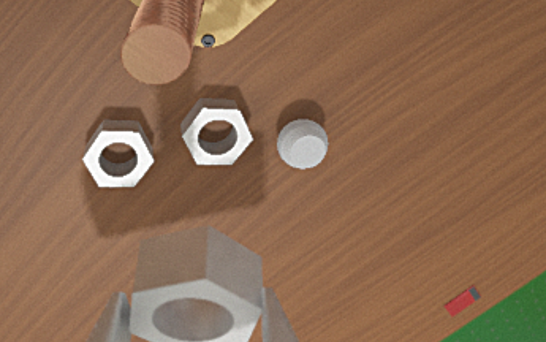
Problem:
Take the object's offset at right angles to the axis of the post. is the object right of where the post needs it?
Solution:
yes

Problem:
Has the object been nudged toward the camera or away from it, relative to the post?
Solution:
Away from it

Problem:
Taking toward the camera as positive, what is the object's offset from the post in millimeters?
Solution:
-31.6 mm

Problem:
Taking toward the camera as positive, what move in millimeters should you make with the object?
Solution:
31.6 mm
